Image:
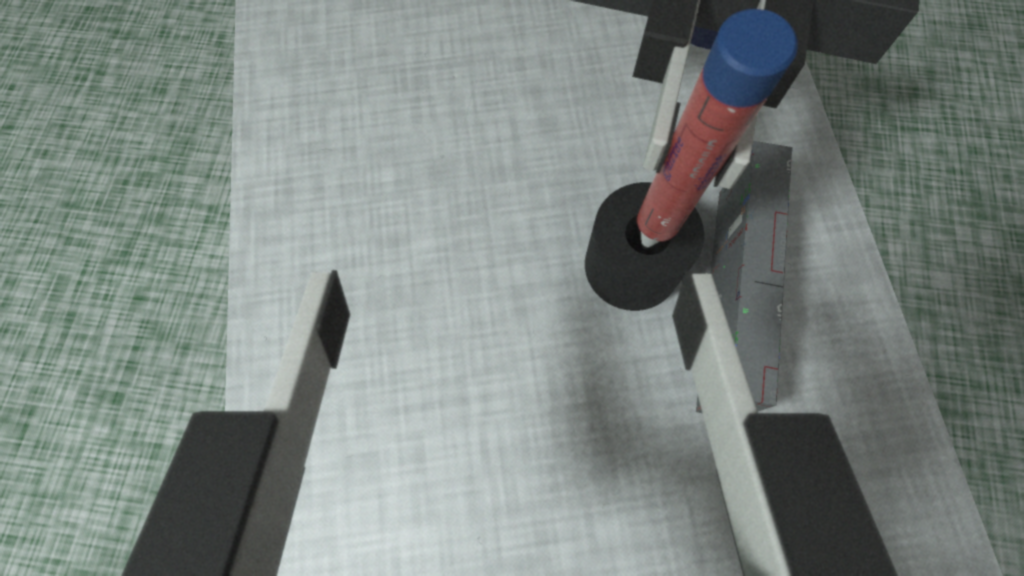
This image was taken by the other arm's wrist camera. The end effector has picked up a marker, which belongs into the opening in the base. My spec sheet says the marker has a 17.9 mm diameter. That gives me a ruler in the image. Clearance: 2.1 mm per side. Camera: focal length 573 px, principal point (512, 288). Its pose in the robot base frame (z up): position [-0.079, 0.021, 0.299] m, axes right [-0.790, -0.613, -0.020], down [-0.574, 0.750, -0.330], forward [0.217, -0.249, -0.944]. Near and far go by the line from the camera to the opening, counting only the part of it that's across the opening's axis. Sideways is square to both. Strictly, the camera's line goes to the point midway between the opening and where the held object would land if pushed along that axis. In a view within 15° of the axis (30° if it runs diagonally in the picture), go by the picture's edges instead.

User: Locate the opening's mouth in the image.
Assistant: (648, 233)

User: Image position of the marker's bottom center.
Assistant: (644, 247)

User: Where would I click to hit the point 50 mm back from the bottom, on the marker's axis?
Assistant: (667, 206)

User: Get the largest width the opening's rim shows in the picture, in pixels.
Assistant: 47 px

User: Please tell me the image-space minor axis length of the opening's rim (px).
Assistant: 41 px

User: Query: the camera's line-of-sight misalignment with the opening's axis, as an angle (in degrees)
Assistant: 27°

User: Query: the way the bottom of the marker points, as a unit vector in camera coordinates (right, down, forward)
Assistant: [0.05, 0.25, 0.97]

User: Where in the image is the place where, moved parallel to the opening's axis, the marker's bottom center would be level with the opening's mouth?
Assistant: (644, 248)

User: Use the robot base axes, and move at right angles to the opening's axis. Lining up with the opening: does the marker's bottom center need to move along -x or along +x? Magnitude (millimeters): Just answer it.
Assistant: +x, 2.6 mm

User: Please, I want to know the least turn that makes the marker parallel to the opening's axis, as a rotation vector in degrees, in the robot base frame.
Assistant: [5, 2, 0]

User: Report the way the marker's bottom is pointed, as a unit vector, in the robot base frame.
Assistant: [0.03, -0.08, -1.00]

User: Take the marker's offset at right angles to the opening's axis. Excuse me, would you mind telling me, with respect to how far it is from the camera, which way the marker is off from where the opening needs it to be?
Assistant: Too near the camera

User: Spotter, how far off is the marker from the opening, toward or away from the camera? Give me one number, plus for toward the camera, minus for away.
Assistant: +7.8 mm

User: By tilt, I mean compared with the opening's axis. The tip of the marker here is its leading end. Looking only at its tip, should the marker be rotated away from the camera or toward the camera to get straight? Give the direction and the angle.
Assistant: Toward the camera, 5°

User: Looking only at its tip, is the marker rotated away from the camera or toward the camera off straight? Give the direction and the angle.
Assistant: Away from the camera, 5°

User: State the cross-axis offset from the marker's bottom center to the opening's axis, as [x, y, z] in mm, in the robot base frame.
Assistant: [2.6, -7.5, 0.0]
